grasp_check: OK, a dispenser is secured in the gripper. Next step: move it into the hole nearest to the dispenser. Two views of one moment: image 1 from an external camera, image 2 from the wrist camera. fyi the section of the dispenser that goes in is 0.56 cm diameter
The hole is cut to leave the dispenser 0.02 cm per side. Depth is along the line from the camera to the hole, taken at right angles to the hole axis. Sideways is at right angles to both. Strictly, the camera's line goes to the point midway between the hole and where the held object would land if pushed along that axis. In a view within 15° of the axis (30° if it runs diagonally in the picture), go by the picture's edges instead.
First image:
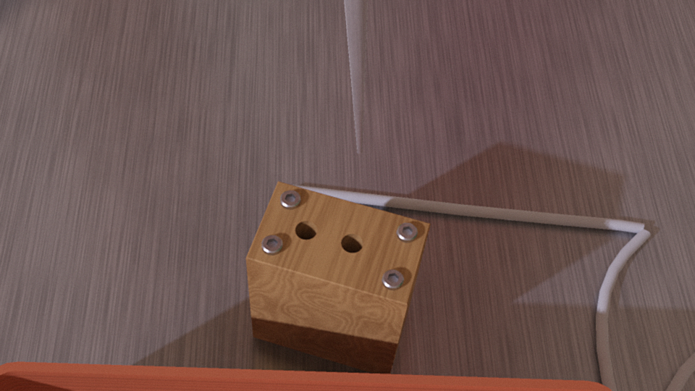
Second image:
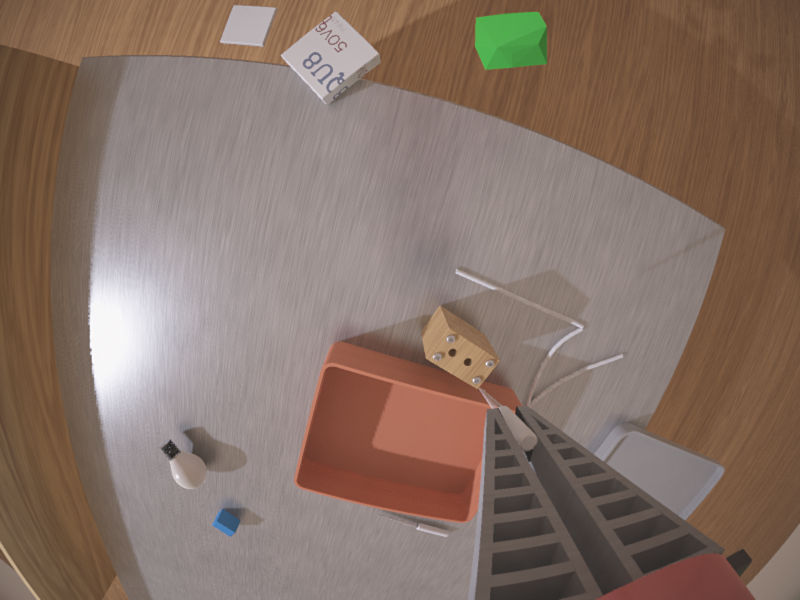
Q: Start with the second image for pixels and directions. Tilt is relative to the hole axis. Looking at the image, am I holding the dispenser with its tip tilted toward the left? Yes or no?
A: Yes
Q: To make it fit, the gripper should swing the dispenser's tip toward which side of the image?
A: Right
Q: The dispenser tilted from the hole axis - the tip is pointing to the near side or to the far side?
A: Far side
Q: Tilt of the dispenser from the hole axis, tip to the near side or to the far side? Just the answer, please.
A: Far side
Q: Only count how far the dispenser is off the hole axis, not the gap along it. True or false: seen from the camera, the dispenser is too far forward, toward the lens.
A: True
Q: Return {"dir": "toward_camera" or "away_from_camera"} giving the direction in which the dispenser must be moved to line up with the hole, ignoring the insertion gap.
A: {"dir": "away_from_camera"}
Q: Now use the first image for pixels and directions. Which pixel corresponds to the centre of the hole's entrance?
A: (352, 243)
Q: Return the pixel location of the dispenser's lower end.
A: (359, 152)
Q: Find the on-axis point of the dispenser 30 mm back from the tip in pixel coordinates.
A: (357, 41)
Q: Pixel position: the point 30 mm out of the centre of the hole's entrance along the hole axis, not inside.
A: (359, 180)
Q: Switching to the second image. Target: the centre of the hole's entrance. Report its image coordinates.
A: (468, 362)
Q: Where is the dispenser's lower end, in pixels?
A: (480, 388)
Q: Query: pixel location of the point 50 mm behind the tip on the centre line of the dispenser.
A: (503, 414)
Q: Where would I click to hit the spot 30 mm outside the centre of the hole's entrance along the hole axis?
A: (476, 383)
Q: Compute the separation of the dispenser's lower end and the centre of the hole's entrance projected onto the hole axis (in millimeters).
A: 39.7 mm
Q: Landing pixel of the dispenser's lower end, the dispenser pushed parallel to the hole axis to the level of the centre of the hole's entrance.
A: (468, 360)
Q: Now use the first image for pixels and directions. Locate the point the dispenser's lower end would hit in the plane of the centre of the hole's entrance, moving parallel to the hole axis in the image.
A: (350, 238)
